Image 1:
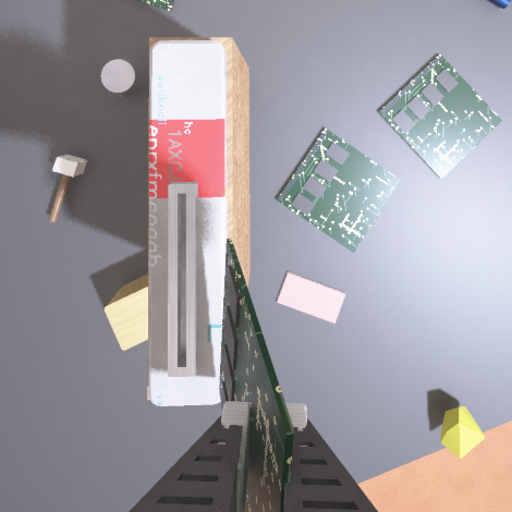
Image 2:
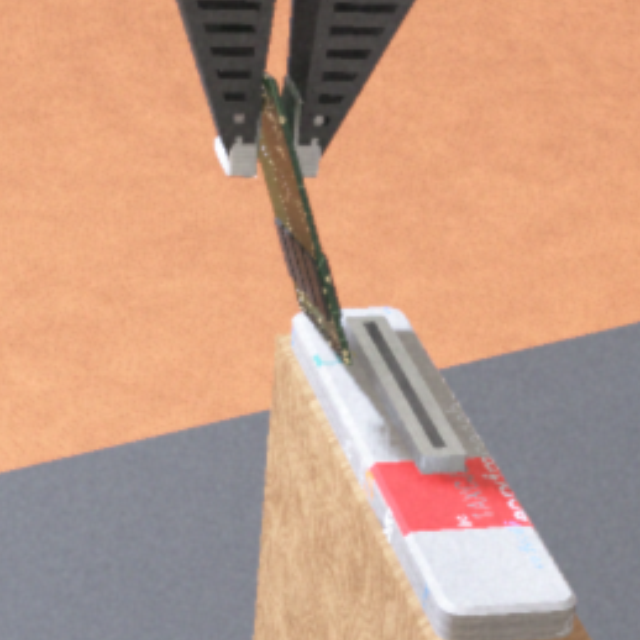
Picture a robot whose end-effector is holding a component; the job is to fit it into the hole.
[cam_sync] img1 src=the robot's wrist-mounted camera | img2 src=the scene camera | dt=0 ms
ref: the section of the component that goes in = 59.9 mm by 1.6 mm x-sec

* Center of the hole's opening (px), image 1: (181, 279)
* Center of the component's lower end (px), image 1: (224, 317)
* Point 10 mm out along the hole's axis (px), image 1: (175, 292)
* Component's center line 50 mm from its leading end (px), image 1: (260, 476)
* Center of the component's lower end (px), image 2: (325, 335)
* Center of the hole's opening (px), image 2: (402, 381)
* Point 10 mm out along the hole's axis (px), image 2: (406, 342)
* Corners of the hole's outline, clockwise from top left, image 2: (361, 322), (374, 321), (447, 447), (433, 448)
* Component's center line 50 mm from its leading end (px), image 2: (268, 125)
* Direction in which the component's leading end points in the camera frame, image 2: [0.27, 0.93, 0.23]
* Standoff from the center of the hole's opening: 7.5 mm
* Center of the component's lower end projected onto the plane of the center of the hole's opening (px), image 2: (322, 364)
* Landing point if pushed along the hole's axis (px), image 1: (227, 306)
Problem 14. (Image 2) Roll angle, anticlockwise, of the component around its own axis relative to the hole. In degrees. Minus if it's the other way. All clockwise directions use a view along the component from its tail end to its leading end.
-2
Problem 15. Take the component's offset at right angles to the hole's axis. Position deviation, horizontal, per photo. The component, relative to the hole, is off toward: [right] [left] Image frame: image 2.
Left
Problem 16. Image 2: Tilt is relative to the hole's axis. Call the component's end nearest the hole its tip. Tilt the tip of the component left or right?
Left
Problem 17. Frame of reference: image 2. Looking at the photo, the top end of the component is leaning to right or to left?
left
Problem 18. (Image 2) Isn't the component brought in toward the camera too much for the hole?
No
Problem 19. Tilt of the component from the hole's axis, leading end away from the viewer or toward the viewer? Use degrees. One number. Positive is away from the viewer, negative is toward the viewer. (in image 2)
-10
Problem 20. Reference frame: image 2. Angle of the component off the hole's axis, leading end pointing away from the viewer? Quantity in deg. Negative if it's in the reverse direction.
-10
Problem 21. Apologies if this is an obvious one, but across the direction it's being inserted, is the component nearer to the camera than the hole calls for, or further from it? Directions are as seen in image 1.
further
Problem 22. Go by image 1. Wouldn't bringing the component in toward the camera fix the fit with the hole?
Yes
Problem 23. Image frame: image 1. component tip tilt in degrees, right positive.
-20
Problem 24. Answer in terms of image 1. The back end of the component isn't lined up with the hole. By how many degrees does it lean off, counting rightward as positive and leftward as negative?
+20°
